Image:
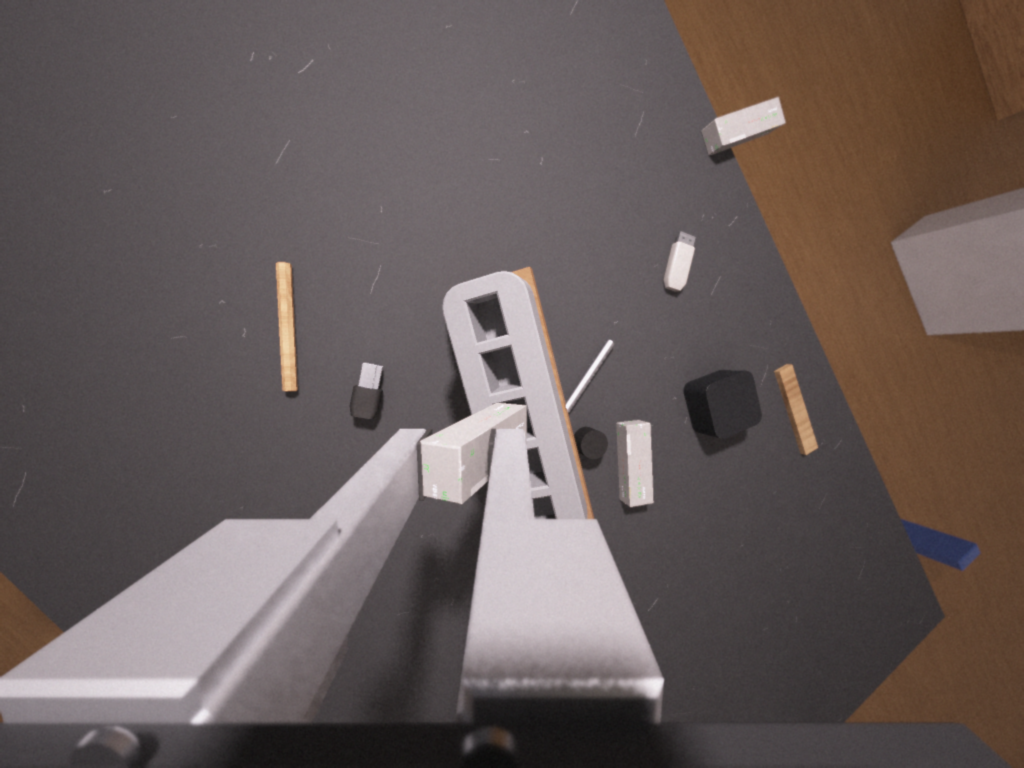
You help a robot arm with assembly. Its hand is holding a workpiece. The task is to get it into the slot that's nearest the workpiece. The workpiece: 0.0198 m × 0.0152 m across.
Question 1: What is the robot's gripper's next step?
Swing the workpiece's rear end 11.7° to the right, pivoting on its tip. Turn it 15.0° anticlockwise, as seen from its rear end. Move the workpiece 0.0006 m to the left and 0.0011 m toward the bottom of the picture. Then guide it straight in.
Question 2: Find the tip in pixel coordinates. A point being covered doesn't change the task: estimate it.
[511, 424]
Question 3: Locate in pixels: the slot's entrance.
[513, 421]
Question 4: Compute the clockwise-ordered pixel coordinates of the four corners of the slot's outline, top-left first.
[493, 405], [523, 398], [534, 437], [504, 443]
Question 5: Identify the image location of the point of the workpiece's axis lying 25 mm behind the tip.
[489, 439]
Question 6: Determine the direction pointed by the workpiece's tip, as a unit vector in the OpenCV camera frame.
[0.38, -0.16, 0.91]
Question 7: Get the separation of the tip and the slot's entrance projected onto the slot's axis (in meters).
0.0087
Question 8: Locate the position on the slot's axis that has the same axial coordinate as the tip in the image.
[510, 426]
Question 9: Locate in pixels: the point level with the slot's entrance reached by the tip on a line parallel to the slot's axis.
[515, 419]
